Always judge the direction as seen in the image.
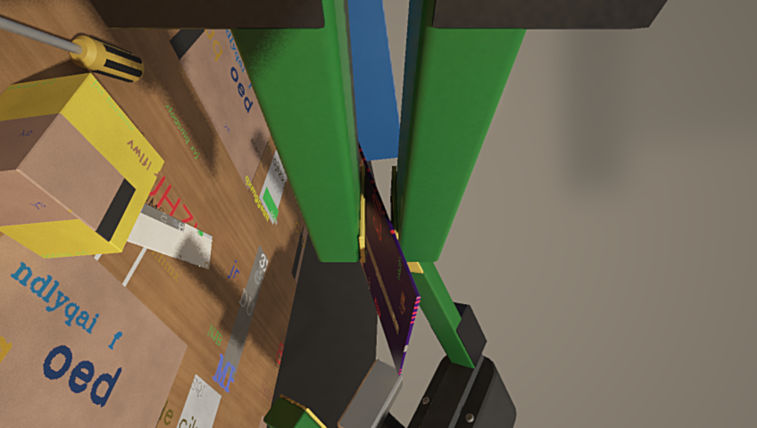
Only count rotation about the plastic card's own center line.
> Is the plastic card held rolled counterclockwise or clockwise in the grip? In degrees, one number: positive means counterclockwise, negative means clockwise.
+18
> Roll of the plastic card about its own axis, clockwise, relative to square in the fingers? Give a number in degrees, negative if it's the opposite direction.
-18
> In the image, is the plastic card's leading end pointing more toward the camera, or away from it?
away
